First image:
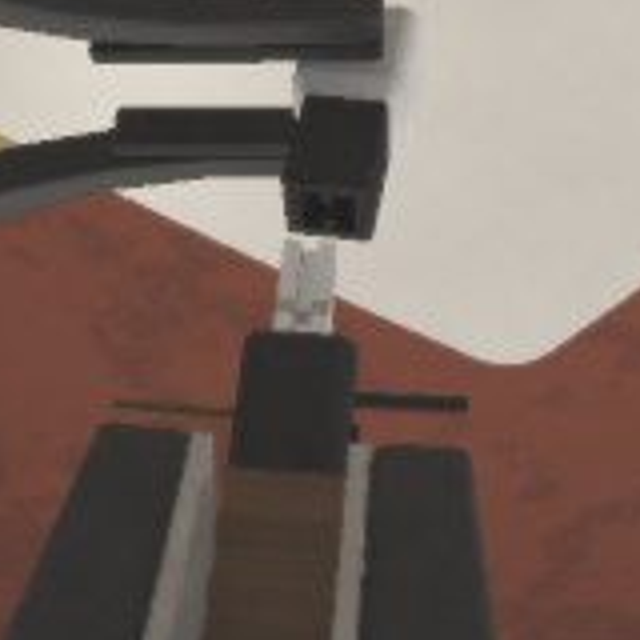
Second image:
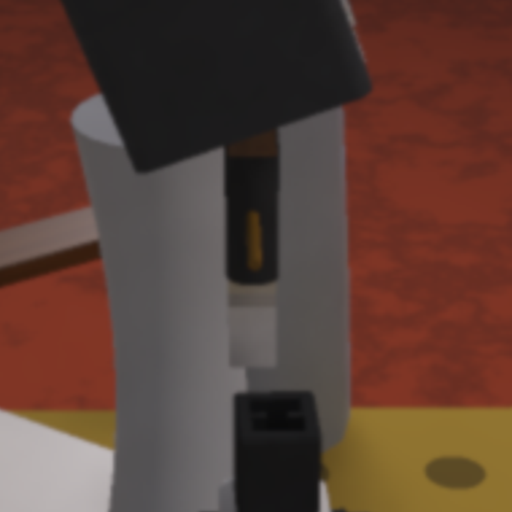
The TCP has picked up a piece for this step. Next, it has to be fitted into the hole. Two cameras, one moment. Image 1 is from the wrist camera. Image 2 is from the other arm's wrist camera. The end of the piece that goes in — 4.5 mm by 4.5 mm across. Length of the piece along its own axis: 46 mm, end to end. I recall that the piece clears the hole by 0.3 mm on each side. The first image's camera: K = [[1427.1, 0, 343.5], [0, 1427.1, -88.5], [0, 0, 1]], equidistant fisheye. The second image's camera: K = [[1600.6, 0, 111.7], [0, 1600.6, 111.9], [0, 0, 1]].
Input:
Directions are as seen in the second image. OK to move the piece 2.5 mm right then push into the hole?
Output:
No. Tilt the piece's tail end 6° towards the camera, pivoting on its tip. Twist it 3° counterclockwise, as seen from its tail end. Then make that move, and push it straight in.
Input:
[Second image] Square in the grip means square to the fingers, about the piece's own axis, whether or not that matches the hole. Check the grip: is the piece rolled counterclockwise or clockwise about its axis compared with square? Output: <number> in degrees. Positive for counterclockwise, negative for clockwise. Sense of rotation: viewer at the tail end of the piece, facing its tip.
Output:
0
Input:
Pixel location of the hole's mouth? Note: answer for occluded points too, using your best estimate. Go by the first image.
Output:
(326, 212)
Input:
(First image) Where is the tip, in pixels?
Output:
(310, 255)
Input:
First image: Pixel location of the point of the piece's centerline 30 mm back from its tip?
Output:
(277, 568)
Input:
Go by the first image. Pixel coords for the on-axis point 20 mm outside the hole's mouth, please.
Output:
(280, 395)
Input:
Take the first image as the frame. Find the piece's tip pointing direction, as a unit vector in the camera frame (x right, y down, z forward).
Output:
[0.07, -0.62, 0.78]
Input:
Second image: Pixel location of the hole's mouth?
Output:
(276, 414)
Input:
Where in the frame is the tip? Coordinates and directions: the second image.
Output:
(251, 356)
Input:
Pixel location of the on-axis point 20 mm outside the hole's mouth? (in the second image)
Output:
(279, 239)
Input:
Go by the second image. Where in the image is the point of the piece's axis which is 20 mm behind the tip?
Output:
(251, 163)
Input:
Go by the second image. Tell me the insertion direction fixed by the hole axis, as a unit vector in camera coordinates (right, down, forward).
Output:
[0.03, 0.89, 0.45]
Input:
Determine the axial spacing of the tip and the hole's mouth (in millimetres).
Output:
6.9 mm
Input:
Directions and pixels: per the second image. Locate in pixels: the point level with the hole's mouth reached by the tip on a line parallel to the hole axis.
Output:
(251, 414)
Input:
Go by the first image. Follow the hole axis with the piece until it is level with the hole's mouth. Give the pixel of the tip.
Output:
(325, 195)
